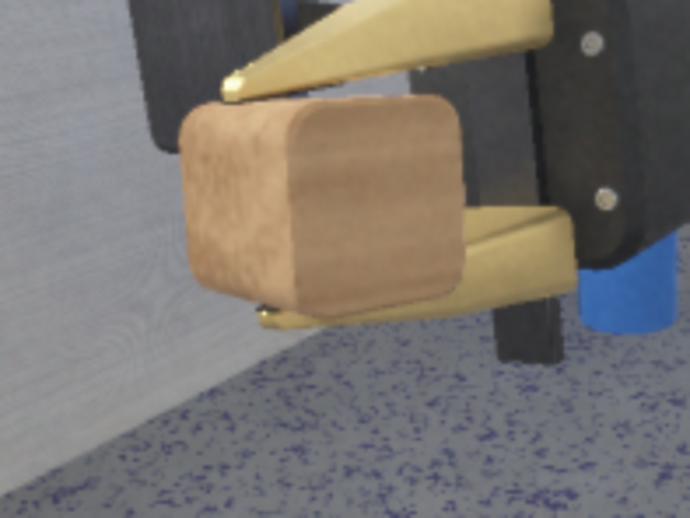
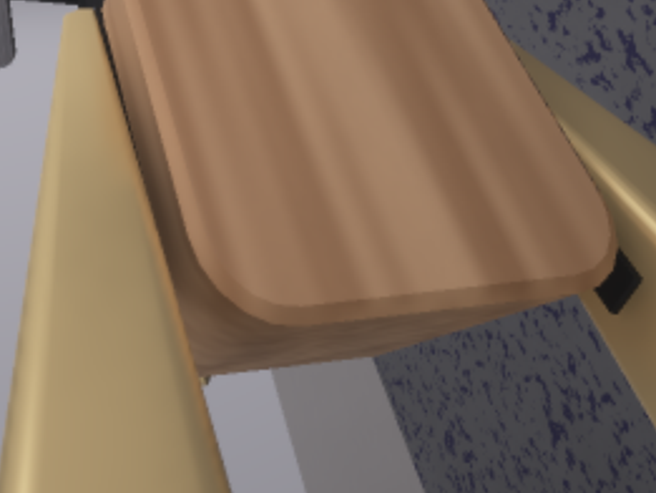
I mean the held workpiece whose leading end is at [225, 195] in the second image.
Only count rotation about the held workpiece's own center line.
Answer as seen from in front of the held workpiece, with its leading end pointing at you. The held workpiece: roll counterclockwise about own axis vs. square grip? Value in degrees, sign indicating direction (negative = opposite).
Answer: -5
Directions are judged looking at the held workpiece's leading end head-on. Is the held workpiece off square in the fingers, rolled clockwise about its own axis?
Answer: yes
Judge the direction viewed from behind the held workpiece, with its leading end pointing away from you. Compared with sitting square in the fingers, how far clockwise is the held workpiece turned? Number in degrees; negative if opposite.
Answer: -5
